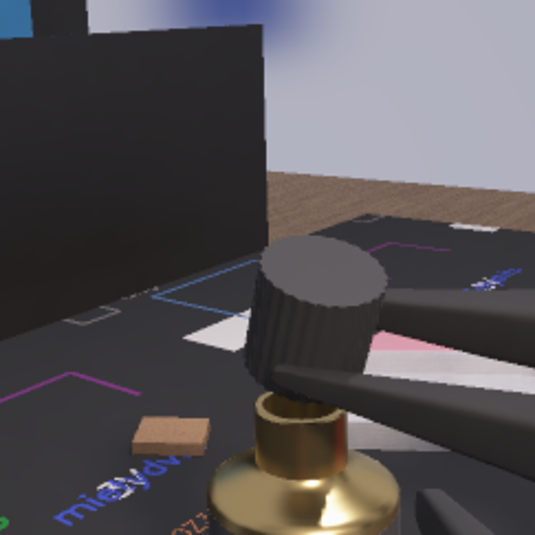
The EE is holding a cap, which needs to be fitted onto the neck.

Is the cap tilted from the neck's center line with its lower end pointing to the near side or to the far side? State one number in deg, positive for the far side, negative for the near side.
17.9

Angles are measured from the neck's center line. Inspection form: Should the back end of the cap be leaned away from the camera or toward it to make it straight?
The back end should be leaned 17.9° away from the camera.

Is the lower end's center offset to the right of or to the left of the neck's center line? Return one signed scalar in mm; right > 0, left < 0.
0.8
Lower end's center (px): (302, 363)
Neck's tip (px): (300, 403)
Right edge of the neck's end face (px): (345, 404)
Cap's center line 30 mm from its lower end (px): (322, 273)
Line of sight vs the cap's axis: 51.8°
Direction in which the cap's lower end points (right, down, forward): [-0.09, 0.83, 0.55]
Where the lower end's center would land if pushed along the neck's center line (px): (303, 410)
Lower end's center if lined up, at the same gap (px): (299, 357)
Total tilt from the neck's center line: 20.7°
